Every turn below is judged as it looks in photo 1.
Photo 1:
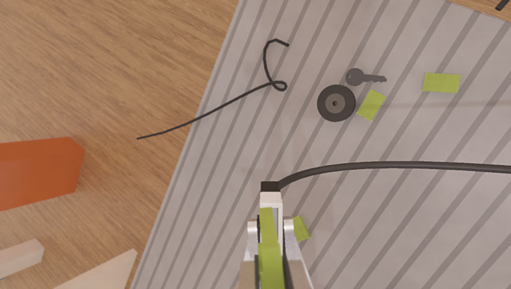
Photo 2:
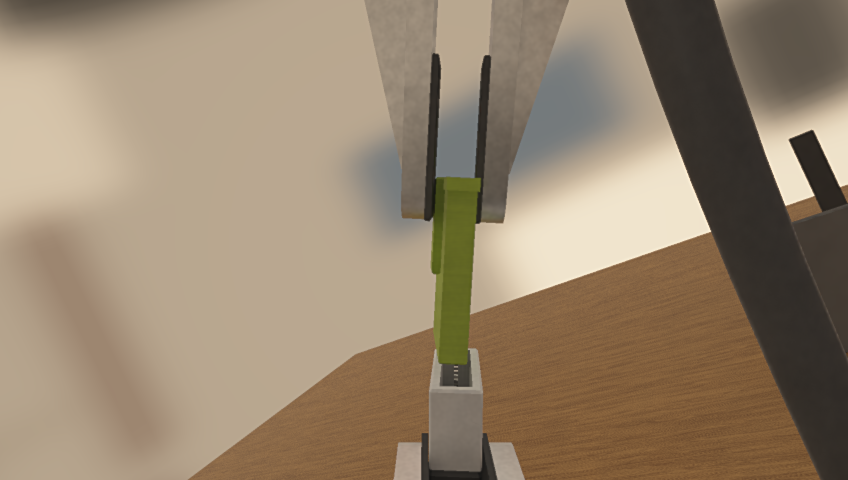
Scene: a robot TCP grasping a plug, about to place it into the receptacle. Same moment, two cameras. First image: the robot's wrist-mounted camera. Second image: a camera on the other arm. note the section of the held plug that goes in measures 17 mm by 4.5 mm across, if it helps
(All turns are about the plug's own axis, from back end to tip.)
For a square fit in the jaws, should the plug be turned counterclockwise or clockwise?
Clockwise
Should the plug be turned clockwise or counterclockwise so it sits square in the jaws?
Clockwise
